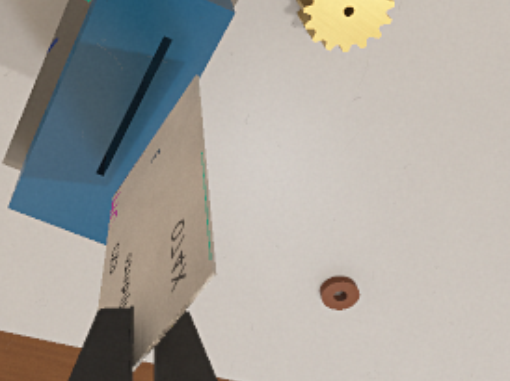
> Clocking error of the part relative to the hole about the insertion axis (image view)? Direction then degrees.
CW 5 deg

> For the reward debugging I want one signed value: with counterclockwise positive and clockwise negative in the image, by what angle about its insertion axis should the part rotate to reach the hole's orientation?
5°

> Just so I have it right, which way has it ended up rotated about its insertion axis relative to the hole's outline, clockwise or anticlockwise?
Clockwise

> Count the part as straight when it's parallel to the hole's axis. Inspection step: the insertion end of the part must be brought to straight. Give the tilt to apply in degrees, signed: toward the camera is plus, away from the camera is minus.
-2°

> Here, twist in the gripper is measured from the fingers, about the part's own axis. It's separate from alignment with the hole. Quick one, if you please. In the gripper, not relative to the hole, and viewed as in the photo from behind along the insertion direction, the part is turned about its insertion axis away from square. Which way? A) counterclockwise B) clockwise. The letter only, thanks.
B

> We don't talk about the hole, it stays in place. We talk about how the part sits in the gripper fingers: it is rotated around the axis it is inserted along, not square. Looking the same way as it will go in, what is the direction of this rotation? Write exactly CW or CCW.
CW

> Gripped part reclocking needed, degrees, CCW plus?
+29°

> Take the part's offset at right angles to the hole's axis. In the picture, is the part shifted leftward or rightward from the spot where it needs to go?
It's shifted rightward.

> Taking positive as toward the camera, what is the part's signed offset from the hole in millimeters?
-6.7 mm

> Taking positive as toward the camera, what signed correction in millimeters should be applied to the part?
+6.7 mm

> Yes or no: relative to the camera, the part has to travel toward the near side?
Yes
